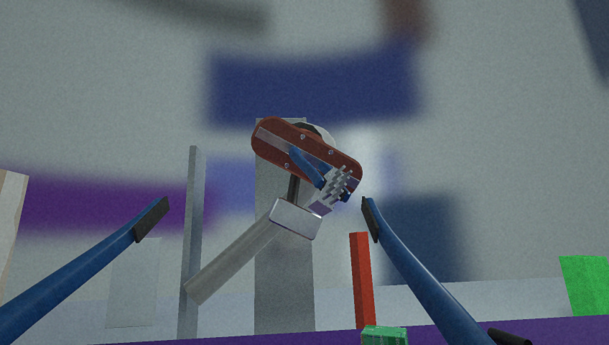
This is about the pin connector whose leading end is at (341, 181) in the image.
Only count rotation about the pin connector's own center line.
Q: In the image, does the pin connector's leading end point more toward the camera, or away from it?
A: toward
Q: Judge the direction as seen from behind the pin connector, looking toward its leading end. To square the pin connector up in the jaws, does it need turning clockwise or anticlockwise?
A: clockwise
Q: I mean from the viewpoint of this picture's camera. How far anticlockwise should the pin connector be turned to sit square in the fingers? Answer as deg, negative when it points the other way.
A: 8
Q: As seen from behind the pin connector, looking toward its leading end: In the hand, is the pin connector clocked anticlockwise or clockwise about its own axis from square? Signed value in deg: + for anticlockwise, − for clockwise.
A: 8
